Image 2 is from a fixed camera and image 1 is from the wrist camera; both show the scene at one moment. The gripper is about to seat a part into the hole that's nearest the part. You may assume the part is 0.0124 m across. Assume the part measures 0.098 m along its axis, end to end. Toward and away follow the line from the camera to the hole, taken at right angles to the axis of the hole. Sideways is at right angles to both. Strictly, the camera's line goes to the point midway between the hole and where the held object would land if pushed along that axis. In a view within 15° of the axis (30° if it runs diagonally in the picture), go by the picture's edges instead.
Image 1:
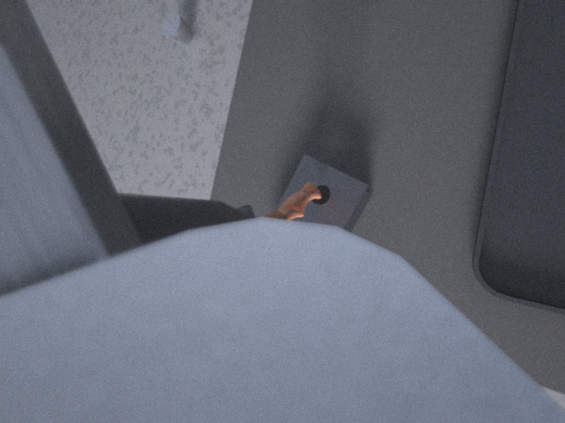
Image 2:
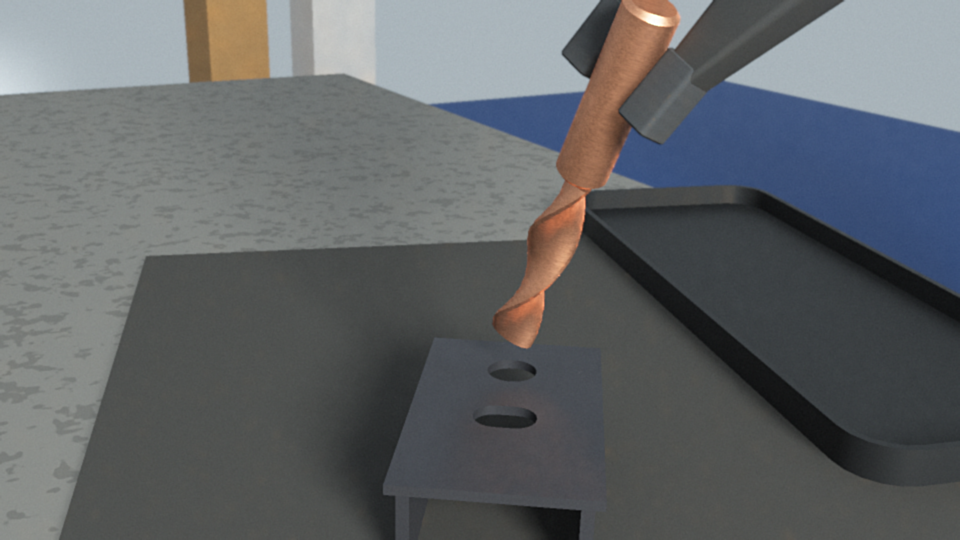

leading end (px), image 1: (313, 190)
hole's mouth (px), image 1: (320, 194)
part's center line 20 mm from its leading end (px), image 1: (302, 200)
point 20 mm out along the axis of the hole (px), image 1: (306, 189)
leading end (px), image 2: (511, 334)
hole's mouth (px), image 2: (512, 370)
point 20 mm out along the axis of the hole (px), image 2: (514, 301)
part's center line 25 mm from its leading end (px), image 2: (540, 266)
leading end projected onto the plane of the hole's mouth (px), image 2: (510, 369)
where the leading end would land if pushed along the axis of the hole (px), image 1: (320, 193)
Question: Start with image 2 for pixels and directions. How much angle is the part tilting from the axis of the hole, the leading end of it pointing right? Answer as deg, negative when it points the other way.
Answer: -15
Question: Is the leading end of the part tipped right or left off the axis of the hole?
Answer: left
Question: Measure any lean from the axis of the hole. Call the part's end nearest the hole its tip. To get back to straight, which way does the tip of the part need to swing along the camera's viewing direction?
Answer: Toward the camera
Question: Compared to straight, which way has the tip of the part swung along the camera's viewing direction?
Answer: Away from the camera
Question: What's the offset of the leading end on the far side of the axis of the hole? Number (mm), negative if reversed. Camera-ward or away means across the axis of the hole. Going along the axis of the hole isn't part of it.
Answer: 0.8
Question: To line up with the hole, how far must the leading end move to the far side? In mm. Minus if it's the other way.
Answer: -0.8
